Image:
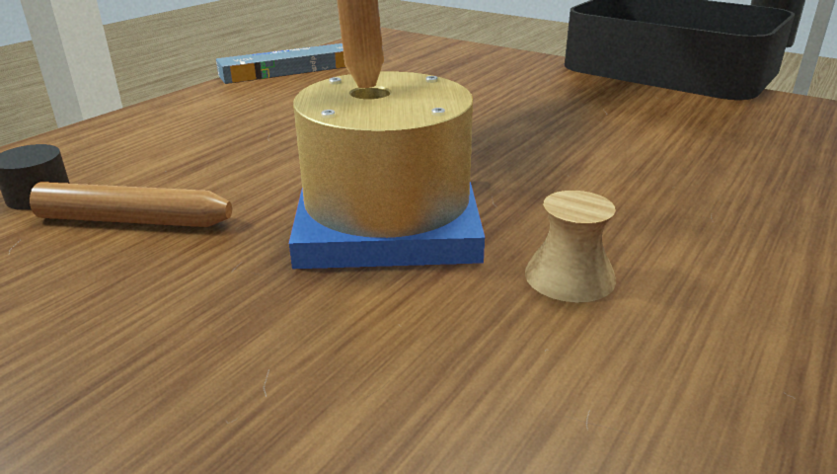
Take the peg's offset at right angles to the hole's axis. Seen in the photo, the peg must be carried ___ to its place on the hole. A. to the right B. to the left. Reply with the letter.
A
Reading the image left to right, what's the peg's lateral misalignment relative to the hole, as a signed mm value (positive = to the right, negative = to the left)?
-1.4 mm
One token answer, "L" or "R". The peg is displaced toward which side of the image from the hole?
L
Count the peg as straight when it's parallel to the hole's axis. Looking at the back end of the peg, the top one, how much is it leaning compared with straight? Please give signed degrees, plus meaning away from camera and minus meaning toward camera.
+6°
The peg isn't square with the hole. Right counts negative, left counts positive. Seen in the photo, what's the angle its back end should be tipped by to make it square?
-4°
